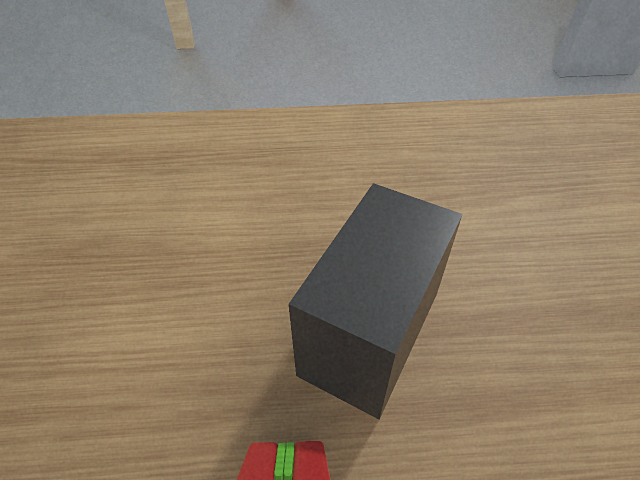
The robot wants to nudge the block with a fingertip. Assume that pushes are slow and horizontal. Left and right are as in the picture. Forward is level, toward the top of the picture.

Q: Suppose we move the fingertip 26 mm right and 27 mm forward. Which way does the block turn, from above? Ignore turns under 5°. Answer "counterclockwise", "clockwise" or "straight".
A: counterclockwise

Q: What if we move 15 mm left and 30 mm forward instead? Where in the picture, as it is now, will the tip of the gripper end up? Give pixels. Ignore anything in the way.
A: (246, 373)

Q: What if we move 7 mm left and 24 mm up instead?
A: (253, 441)

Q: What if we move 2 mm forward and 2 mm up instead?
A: (287, 460)

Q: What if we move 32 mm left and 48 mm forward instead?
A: (205, 327)
